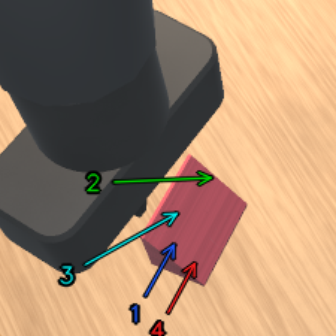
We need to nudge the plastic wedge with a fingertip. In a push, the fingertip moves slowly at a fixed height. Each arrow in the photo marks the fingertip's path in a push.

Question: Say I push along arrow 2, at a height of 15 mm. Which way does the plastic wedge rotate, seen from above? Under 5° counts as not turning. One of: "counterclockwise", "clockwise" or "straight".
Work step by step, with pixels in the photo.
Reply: The push goes from (113, 182) to (210, 177).
In the photo, it goes mostly right.
The center of mass is at (189, 221).
The push's line passes above the center of mass.
Pushing right, above the center of mass, turns it clockwise.
Answer: clockwise
